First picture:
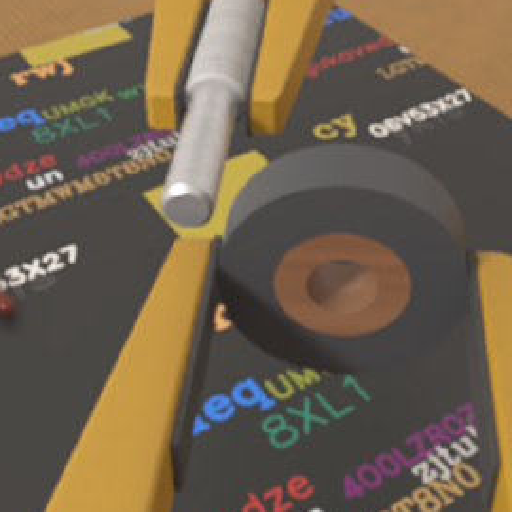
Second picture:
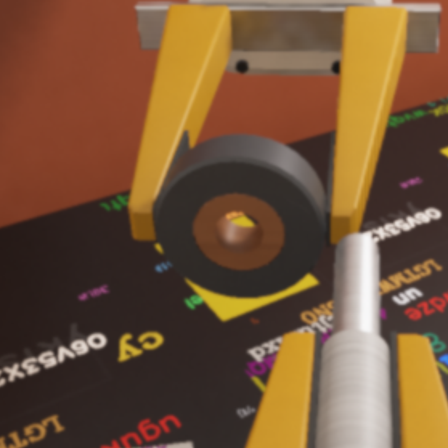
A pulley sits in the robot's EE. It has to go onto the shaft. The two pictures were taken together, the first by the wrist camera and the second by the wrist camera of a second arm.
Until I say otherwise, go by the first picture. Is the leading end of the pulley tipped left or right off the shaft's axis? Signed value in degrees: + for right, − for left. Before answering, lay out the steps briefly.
Leading end at (344,238)
10 mm back along its center line: (342,283)
If it were straight, that would be at (342,283)
The difference has a component of 0.0 px left
At about 6.94 px/mm, that's 0.0 / 6.94 = 0.0 mm
Its tail end leans asin(0.0 / 10) = 0° that way
So: 0
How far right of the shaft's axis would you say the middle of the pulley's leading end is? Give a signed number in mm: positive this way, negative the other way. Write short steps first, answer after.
Leading end at (344,238), shaft at (186,210)
Gap along the axis ≈ 4.9 mm
Pushed straight on, it lands at (345,218)
Its miss has a component of 158.1 px right
Scale that way ≈ 6.39 px/mm
Offset = 158.1 / 6.39 = 24.7 mm
So: 24.7
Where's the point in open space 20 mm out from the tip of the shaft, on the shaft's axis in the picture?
(163,299)
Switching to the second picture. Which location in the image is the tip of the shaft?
(357,248)
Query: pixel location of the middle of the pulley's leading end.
(239,233)
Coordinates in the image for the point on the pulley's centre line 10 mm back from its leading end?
(244,208)
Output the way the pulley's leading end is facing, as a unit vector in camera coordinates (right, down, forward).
[-0.04, 0.53, -0.85]
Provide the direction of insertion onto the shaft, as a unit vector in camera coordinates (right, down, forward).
[-0.04, 0.53, -0.85]
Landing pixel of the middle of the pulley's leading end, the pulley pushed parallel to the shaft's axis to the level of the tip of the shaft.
(235,246)
